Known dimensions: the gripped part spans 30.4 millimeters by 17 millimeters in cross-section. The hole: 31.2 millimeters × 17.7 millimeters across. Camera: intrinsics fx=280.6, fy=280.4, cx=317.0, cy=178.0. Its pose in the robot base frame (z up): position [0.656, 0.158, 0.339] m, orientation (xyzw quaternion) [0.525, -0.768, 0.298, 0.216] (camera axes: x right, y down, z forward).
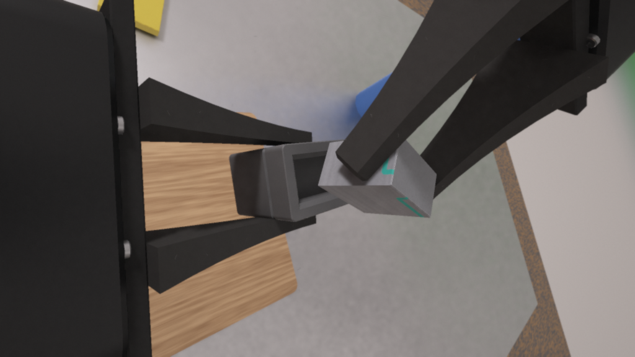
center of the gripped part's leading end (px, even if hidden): (347, 180)
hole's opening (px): (326, 176)
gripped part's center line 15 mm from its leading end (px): (380, 179)
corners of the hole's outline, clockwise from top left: (296, 159), (346, 152), (350, 189), (302, 203)
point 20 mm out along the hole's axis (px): (364, 174)
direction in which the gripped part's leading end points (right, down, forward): [-0.73, 0.02, 0.69]
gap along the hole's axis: 13.5 mm
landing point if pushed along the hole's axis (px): (322, 180)
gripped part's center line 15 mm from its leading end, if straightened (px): (380, 179)
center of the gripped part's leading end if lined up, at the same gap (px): (350, 174)
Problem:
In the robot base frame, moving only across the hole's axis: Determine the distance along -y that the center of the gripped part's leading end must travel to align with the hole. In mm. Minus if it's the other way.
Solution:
2.8
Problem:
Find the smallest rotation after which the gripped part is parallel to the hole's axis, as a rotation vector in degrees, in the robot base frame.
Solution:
[-2, 1, 0]
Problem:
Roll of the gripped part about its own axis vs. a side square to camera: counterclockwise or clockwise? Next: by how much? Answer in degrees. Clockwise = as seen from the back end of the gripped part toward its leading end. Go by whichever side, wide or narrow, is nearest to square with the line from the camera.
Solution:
24° clockwise
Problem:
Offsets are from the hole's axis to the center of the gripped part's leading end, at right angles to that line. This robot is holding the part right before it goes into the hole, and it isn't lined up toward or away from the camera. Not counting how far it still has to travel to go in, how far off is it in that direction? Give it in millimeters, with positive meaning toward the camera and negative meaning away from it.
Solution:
+2.4 mm
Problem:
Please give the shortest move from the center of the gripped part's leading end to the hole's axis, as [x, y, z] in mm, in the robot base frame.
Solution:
[1.4, -2.8, 0.3]
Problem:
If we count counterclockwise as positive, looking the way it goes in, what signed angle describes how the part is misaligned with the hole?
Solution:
-32°
